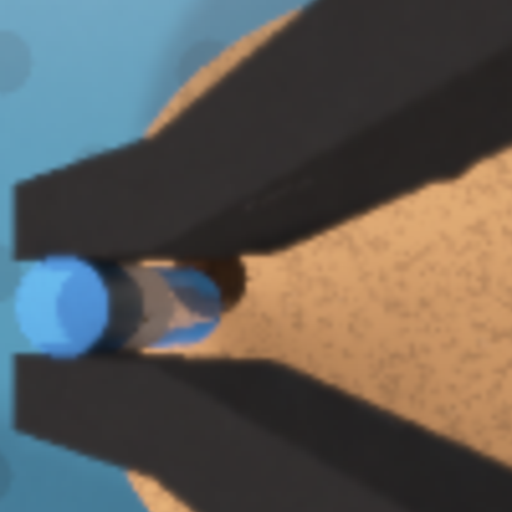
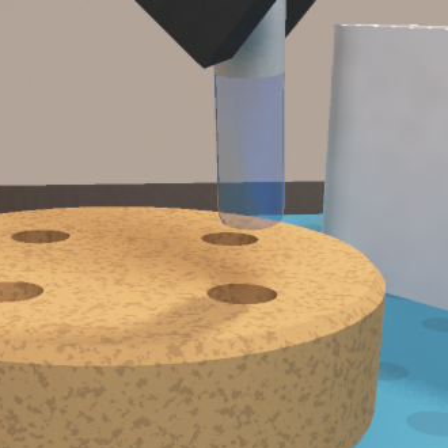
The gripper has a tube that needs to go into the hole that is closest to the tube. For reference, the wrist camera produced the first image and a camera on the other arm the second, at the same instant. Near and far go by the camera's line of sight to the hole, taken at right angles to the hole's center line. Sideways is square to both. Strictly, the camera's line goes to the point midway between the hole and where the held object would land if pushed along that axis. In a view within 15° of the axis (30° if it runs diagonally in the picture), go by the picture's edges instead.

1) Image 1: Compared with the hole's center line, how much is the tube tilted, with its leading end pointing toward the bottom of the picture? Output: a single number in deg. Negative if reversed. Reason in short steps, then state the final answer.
Leading end at [186, 307]
30 mm back along its center line: [107, 307]
If it were straight, that would be at [110, 342]
The difference has a component of 33.1 px toward the top of the picture
At about 9.15 px/mm, that's 33.1 / 9.15 = 3.6 mm
Its rear end leans asin(3.6 / 30) = 7° that way, so its leading end points toward the bottom of the picture
So: +7
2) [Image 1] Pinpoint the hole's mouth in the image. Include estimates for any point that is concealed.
[208, 278]
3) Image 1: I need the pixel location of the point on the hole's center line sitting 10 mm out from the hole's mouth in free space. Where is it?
[188, 286]
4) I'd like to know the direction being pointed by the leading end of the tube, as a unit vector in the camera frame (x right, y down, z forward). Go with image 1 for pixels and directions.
[0.35, 0.00, 0.94]
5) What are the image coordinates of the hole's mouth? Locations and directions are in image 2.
[242, 293]
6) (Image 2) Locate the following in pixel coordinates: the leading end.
[251, 219]
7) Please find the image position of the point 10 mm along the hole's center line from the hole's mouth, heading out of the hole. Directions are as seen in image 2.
[244, 229]
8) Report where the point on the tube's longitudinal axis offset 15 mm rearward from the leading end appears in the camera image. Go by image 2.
[250, 120]
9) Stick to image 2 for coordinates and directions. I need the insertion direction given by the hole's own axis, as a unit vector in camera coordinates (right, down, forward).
[-0.03, 0.93, 0.37]
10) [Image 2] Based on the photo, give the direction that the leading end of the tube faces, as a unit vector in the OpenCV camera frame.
[0.02, 0.88, 0.47]
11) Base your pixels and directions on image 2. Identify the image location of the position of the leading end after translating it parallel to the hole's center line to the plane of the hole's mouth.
[248, 289]
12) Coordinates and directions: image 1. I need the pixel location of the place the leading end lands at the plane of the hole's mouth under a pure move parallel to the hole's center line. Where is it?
[209, 297]
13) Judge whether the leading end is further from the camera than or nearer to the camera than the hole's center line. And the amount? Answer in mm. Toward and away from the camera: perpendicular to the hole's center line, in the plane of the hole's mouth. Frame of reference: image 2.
2.3 mm further
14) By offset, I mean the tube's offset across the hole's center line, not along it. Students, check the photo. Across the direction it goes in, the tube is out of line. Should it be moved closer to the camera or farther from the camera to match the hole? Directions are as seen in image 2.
Closer
